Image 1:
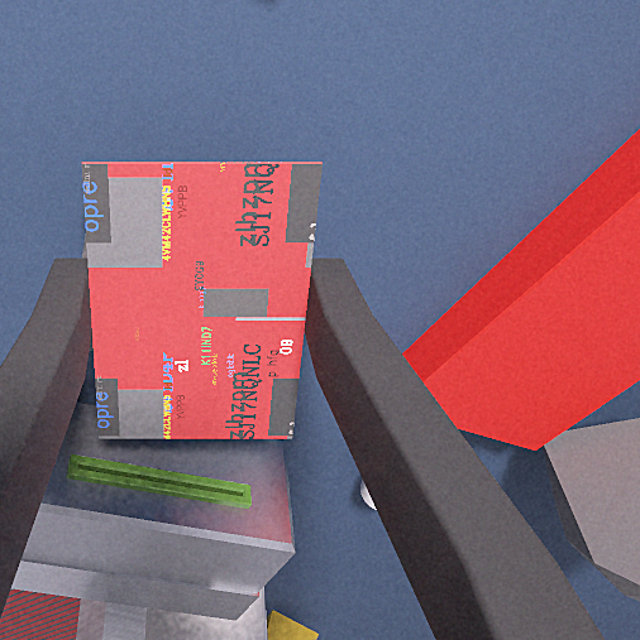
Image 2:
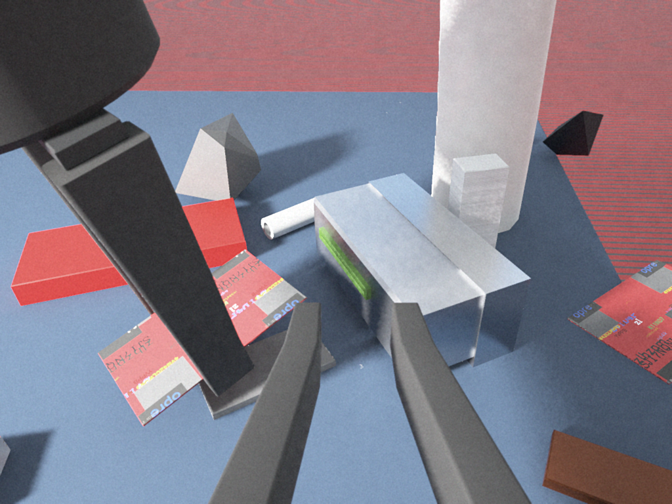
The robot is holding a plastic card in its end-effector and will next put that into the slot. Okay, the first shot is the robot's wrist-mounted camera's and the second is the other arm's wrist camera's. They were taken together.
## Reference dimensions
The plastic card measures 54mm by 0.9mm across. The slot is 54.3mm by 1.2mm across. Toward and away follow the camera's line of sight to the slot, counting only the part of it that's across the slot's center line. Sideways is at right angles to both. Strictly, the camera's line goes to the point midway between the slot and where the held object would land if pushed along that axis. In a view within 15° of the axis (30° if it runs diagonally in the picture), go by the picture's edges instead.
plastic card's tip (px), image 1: (195, 437)
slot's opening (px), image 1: (162, 479)
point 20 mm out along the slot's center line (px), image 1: (180, 447)
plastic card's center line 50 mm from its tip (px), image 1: (198, 292)
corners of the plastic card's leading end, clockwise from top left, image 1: (104, 436), (286, 436), (287, 438), (103, 438)
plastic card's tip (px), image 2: (274, 272)
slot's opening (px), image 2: (340, 261)
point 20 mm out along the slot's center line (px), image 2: (304, 271)
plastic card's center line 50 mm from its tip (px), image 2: (188, 335)
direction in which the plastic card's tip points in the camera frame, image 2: [0.74, -0.57, 0.36]
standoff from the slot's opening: 35.7 mm
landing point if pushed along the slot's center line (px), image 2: (340, 253)
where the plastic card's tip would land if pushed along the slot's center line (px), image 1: (161, 495)
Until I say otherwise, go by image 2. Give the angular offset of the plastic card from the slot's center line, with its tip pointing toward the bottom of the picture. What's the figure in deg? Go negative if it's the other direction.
-20
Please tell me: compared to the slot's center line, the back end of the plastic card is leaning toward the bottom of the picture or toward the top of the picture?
down
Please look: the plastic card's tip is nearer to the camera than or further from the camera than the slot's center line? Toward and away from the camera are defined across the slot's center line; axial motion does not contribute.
nearer
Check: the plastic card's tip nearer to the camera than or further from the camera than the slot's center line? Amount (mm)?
nearer, 3.5 mm
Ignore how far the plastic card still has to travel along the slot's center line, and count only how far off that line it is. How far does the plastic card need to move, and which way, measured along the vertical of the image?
4.2 mm toward the bottom
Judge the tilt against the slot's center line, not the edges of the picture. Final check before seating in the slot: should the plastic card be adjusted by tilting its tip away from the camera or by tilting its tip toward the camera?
It should be adjusted by tilting its tip 5° toward the camera.
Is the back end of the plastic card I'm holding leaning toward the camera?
Yes.
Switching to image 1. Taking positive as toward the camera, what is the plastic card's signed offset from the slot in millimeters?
+4.9 mm
